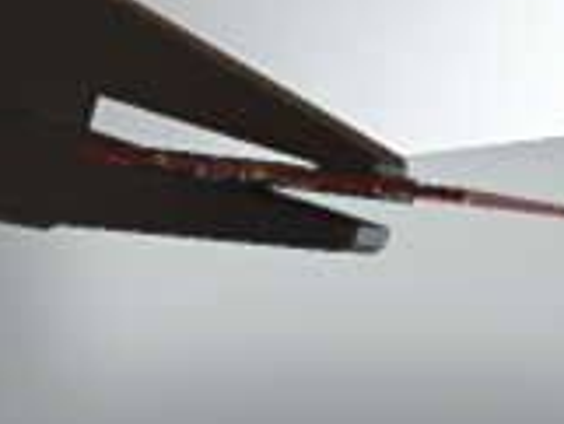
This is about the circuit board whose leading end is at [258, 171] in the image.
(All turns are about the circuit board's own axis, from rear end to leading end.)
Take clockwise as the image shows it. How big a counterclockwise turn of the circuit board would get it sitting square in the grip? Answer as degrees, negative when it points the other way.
-10

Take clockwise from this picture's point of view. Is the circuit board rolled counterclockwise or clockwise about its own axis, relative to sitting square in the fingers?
counterclockwise
